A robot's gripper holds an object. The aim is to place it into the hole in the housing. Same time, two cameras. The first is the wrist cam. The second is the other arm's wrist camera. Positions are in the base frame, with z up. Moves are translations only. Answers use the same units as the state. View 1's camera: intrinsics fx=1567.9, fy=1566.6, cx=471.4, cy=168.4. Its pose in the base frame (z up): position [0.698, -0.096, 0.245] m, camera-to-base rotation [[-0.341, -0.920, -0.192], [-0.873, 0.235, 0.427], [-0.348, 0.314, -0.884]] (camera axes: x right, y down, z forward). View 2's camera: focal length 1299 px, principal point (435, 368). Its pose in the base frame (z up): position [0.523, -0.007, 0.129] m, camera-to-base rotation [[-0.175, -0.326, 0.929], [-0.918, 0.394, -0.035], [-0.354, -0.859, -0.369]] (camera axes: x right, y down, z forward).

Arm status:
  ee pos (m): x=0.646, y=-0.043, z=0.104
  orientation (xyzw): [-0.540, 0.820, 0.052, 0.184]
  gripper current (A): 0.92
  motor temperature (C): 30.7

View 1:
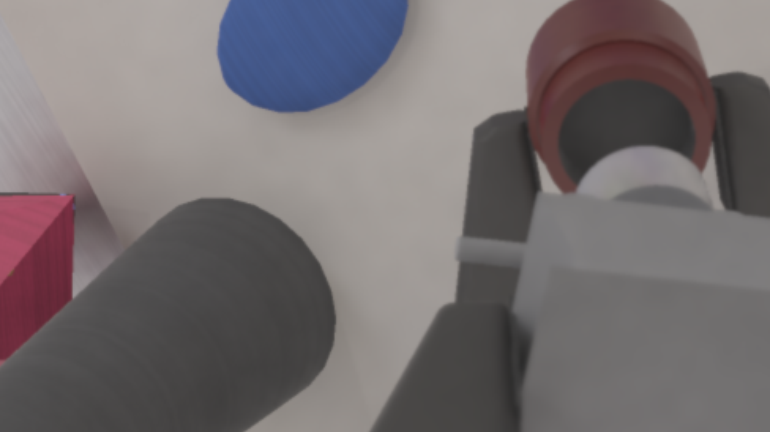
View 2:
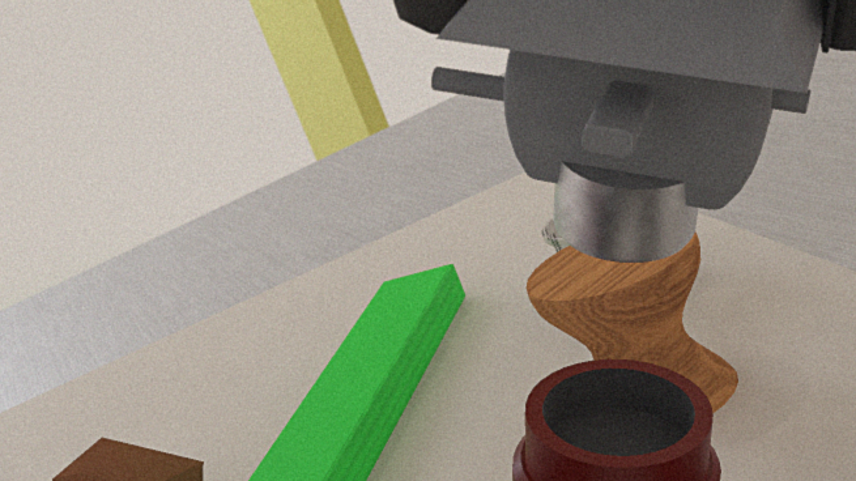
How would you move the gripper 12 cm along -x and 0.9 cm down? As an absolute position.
x=0.526, y=-0.043, z=0.095
